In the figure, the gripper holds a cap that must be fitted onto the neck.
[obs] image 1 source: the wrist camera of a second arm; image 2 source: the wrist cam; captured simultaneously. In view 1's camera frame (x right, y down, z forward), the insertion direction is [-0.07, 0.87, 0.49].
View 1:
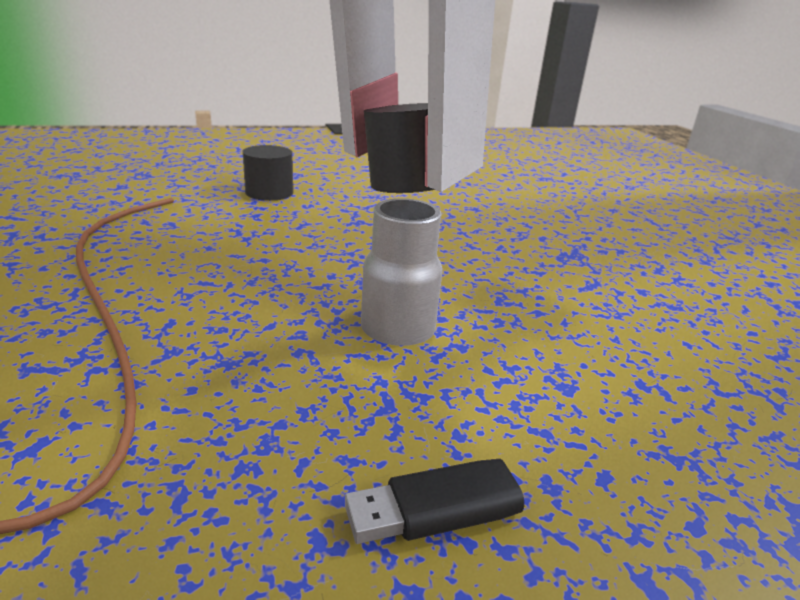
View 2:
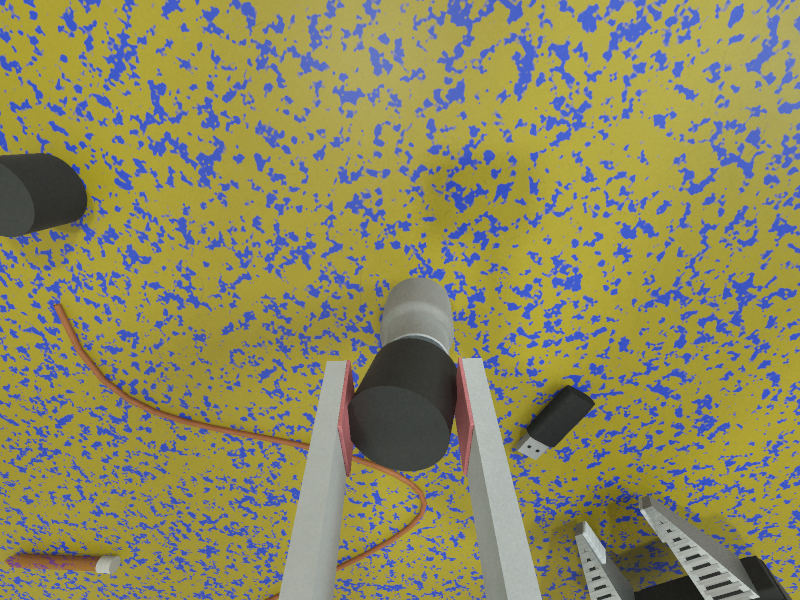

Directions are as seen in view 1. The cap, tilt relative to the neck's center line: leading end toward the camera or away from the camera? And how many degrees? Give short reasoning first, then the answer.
If it were straight, the cap would be seen about 72° from end-on
It's seen about 78° from end-on
Its rear end leans 78 - 72 = 6° away from the camera, so its leading end points toward the camera
Final answer: 6° toward
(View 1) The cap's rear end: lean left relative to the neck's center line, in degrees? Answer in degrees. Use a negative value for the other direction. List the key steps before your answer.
Leading end at (412, 183)
20 mm back along its center line: (408, 124)
If it were straight, that would be at (416, 125)
The difference has a component of 8.7 px left
At about 2.98 px/mm, that's 8.7 / 2.98 = 2.9 mm
Its rear end leans asin(2.9 / 20) = 8° that way, so its leading end points right
Final answer: 8
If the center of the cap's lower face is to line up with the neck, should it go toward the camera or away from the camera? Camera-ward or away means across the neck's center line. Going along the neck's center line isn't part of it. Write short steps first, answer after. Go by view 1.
View 1: leading end at (412, 183), neck at (407, 209)
View 2: leading end at (414, 376), neck at (415, 364)
Let g be the gap along the axis, d the offset away from view 1's camera, and s the offset to the right in view 1
s ≈ 0.8 mm
In view 1 it looks 9.0 mm out along the axis: 0.94 g + 0.34 d = 9.0
In view 2 it looks 3.9 mm out along the axis: 0.54 g - 0.63 d - 0.56 s = 3.9
Solving: g = 9.2 mm, d = 1.0 mm
Final answer: Toward
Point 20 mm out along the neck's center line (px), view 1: (412, 153)
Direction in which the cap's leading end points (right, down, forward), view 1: [0.07, 0.92, 0.39]
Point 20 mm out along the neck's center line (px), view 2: (413, 400)
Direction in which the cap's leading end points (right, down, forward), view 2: [0.24, -0.41, 0.88]
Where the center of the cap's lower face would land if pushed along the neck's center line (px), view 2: (415, 361)
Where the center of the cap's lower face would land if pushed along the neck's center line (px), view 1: (410, 208)
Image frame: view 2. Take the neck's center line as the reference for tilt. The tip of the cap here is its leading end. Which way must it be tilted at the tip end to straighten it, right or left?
left
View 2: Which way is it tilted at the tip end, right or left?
right
